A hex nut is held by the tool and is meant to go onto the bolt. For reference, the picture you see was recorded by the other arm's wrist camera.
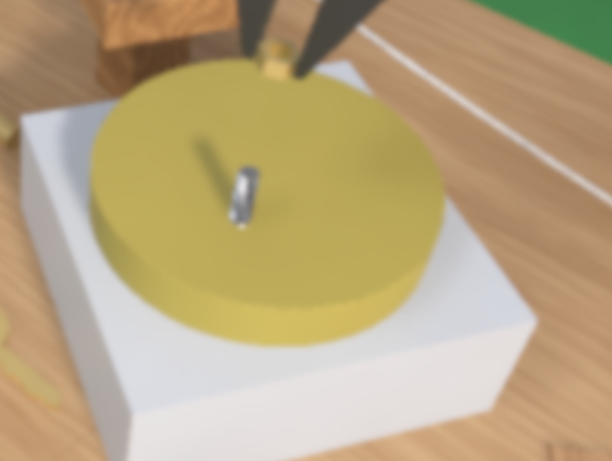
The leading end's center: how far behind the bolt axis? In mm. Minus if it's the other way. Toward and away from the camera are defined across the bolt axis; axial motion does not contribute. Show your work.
Leading end at (274, 66), bolt at (249, 172)
Gap along the axis ≈ 34.6 mm
Pushed straight on, it lands at (254, 164)
Its miss has a component of 8.6 px away from the viewer
Scale that way ≈ 2.52 px/mm
Offset = 8.6 / 2.52 = 3.4 mm
Answer: 3.4
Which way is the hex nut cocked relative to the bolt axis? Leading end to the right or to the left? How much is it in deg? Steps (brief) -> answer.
Leading end at (274, 66)
10 mm back along its center line: (285, 36)
If it were straight, that would be at (280, 34)
The difference has a component of 5.1 px to the right
At about 4.15 px/mm, that's 5.1 / 4.15 = 1.2 mm
Its rear end leans asin(1.2 / 10) = 7° that way, so its leading end points to the left
Answer: left, 7 degrees
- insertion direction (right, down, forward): [-0.02, 0.71, 0.71]
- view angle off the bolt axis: 46 degrees
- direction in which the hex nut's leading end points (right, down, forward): [-0.13, 0.66, 0.74]
